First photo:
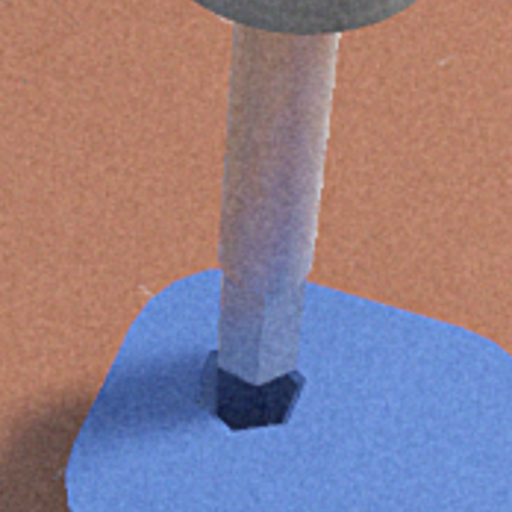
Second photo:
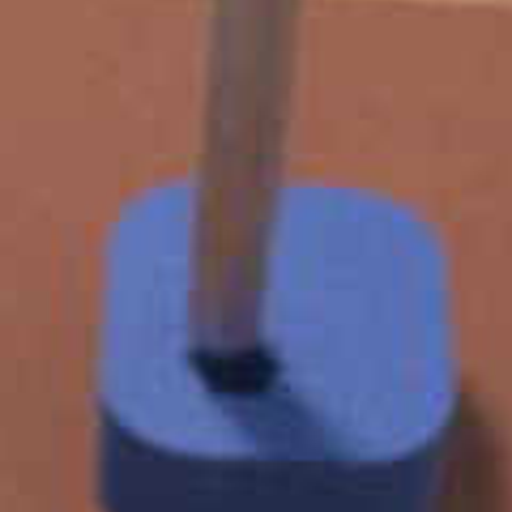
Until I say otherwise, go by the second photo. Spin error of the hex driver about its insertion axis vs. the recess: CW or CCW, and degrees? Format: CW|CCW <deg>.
CCW 20
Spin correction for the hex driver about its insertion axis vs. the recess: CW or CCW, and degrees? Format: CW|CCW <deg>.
CW 20
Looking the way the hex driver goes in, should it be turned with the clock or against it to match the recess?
With it
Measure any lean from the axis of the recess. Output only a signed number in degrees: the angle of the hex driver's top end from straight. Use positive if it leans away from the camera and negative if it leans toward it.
3
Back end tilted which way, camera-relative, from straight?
Away from the camera.
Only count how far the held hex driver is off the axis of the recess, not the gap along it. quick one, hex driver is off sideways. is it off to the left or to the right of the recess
to the left
